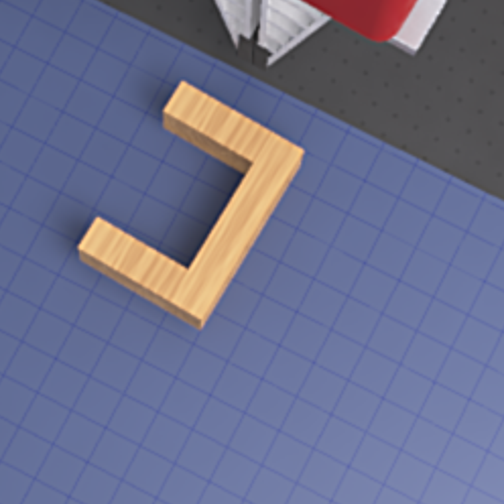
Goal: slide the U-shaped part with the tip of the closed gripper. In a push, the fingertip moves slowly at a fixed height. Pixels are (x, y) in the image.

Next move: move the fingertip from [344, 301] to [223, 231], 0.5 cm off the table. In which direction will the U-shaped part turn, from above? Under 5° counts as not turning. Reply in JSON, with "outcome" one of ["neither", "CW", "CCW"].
{"outcome": "neither"}
